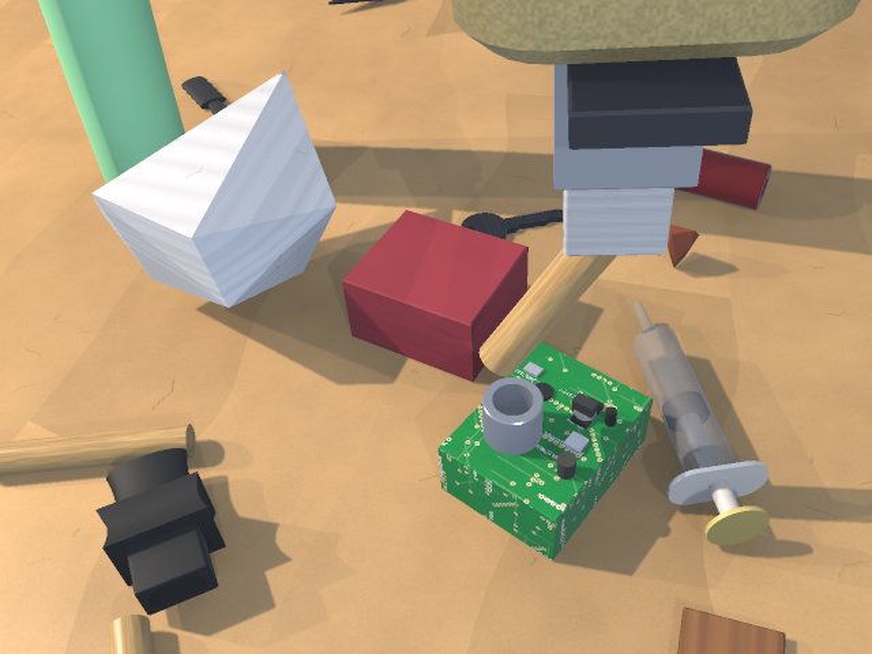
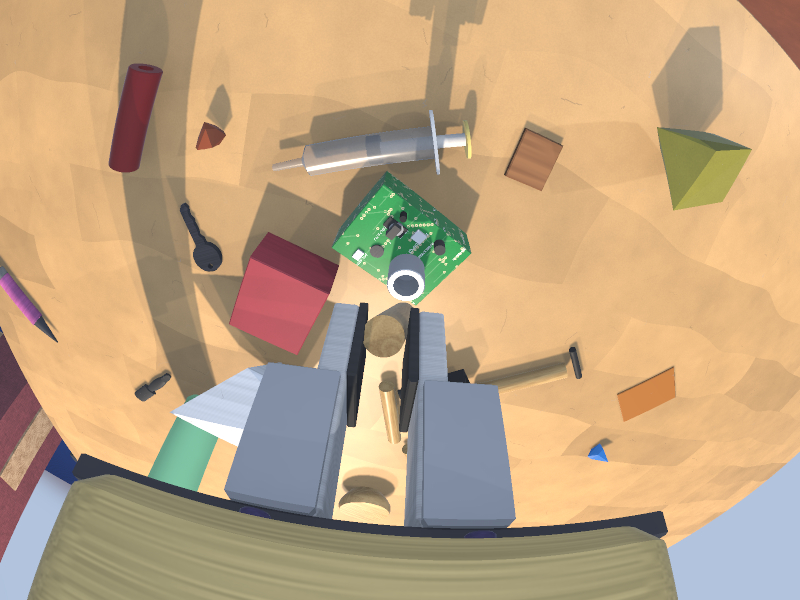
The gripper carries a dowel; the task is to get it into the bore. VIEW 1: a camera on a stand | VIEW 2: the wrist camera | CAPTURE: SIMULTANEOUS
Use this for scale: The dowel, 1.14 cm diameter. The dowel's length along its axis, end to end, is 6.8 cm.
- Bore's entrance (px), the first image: [512, 399]
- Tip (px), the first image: [496, 360]
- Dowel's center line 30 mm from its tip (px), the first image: [558, 288]
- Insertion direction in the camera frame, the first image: [0.06, 0.70, 0.71]
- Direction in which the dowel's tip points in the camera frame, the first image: [-0.49, 0.65, 0.58]
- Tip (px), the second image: [402, 315]
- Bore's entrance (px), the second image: [405, 285]
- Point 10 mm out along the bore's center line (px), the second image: [405, 298]
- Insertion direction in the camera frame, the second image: [0.05, -0.59, 0.81]
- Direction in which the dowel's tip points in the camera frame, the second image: [0.10, -0.05, 0.99]
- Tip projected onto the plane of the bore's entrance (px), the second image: [404, 293]
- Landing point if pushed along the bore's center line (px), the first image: [496, 397]
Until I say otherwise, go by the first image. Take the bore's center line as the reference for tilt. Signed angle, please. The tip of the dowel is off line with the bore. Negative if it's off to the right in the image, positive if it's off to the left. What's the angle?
33°
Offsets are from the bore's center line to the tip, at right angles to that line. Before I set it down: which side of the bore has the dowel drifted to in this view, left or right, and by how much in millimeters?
Left, 4.7 millimeters
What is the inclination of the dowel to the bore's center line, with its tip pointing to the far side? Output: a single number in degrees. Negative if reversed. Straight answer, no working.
-6
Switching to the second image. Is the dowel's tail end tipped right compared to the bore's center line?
No
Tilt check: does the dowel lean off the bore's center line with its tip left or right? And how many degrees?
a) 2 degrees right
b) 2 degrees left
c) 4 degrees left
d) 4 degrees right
d
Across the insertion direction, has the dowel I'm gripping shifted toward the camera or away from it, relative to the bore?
It has shifted away from the camera.
